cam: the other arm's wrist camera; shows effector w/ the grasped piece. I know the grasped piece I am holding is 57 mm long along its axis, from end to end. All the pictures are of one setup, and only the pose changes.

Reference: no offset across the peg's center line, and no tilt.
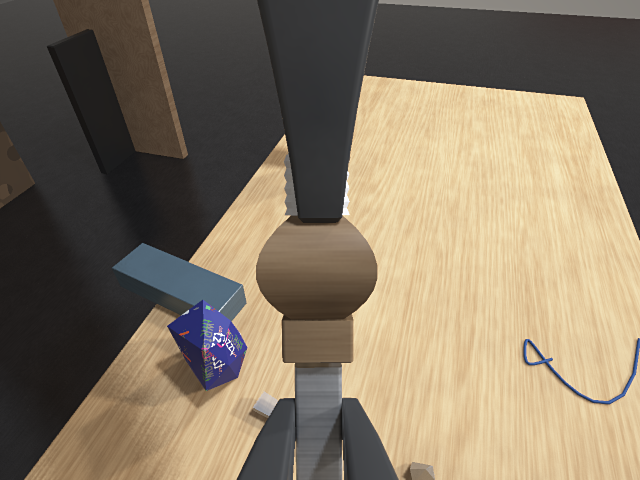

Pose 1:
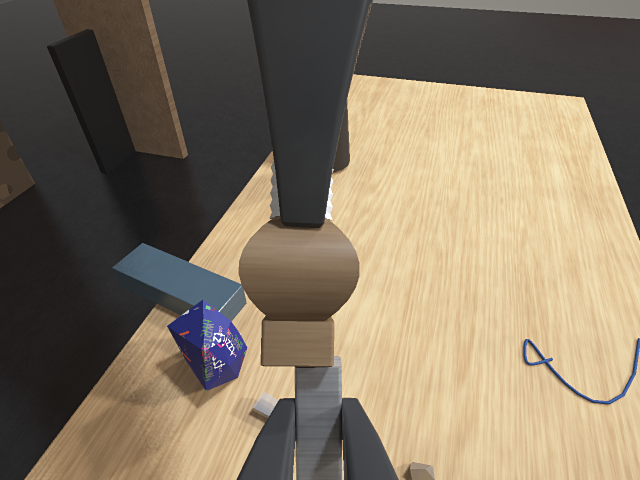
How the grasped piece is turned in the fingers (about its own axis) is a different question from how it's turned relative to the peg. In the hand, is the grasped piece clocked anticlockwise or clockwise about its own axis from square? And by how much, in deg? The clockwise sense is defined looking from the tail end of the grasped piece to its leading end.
anticlockwise, 2.9 degrees
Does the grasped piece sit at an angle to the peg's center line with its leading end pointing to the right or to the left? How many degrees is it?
left, 2.0 degrees
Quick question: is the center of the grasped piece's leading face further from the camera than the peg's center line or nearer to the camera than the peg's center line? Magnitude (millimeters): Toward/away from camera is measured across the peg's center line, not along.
nearer, 2 mm
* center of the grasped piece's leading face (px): (297, 360)
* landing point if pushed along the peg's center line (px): (297, 366)

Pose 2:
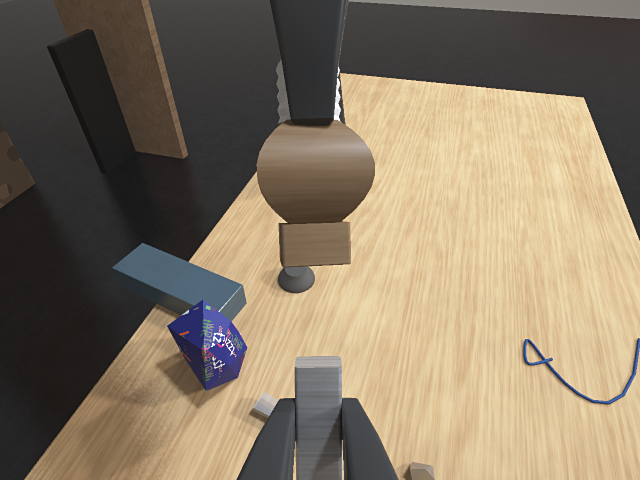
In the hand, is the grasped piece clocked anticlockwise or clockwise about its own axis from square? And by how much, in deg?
anticlockwise, 8.3 degrees
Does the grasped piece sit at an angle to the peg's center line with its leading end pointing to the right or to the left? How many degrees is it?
right, 1.2 degrees
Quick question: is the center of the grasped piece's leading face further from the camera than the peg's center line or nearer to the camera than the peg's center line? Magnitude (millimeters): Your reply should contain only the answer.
further, 3 mm
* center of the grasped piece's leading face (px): (314, 262)
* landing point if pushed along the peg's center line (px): (315, 356)

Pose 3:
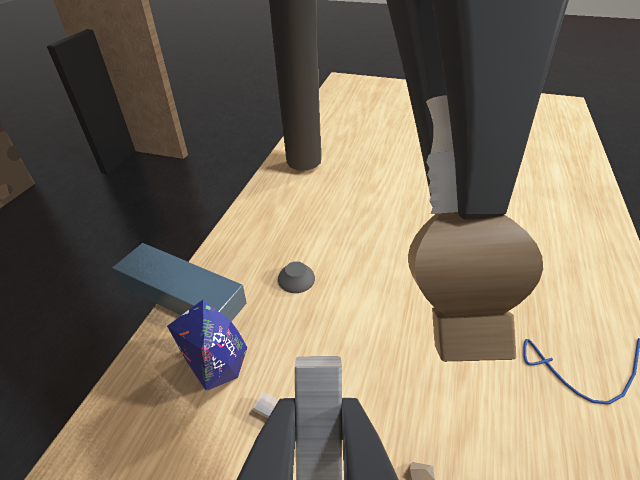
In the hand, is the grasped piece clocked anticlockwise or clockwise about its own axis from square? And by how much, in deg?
clockwise, 15.2 degrees
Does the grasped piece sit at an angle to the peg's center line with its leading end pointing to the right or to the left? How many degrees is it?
right, 4.6 degrees
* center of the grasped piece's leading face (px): (472, 352)
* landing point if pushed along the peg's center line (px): (472, 363)

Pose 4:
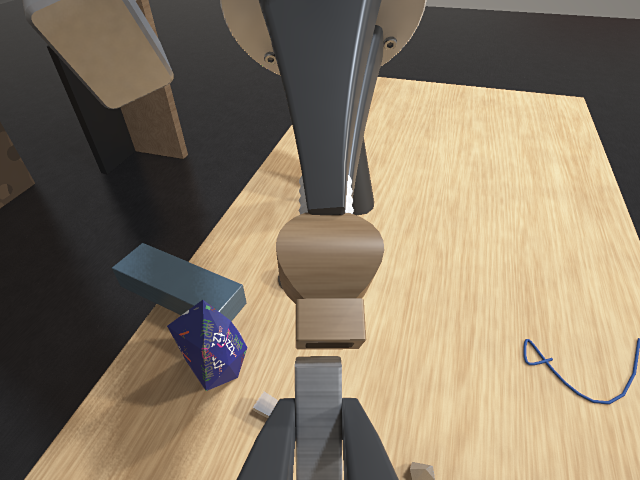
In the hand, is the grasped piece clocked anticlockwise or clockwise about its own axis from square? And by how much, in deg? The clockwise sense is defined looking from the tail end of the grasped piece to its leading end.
anticlockwise, 10.6 degrees
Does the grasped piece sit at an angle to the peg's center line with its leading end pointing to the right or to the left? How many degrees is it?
right, 0.6 degrees
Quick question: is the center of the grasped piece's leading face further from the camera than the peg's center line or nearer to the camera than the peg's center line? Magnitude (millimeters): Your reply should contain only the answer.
0 mm
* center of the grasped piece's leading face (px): (329, 345)
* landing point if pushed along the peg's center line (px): (329, 361)

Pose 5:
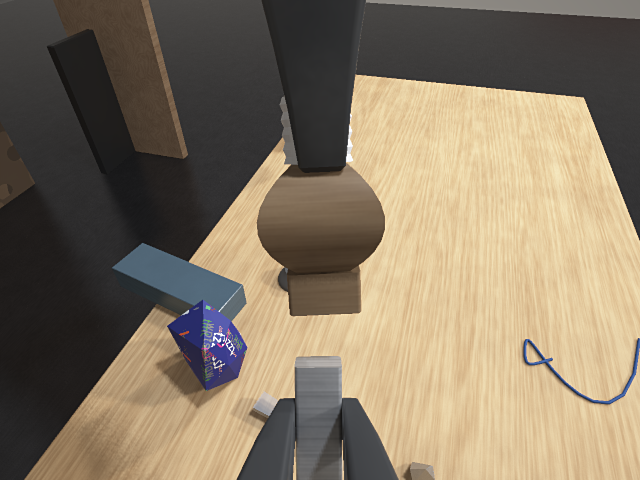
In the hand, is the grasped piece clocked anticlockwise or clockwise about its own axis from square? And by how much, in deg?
0.0 degrees
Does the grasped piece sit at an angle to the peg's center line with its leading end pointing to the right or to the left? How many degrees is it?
right, 2.3 degrees
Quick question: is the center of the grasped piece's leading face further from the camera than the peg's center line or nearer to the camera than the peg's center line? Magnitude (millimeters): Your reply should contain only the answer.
0 mm
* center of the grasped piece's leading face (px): (325, 304)
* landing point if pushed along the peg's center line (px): (325, 361)

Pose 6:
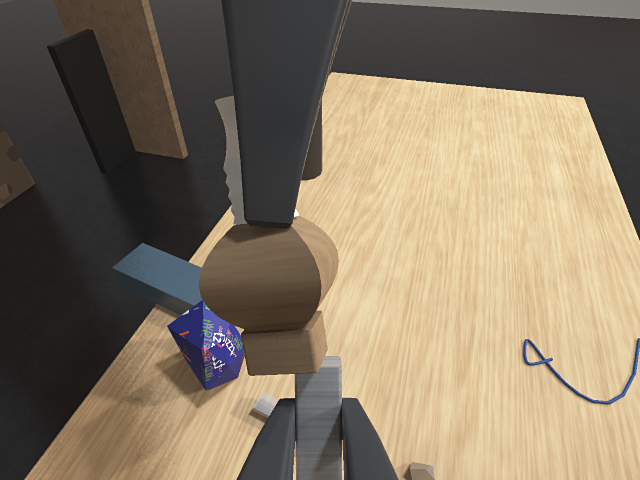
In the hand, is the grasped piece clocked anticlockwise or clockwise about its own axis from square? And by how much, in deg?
clockwise, 15.9 degrees
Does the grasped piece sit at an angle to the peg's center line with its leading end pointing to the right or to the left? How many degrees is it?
right, 8.1 degrees
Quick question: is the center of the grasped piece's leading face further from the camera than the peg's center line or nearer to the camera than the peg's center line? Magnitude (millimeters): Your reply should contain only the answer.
nearer, 4 mm
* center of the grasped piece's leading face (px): (289, 362)
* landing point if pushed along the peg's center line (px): (289, 368)
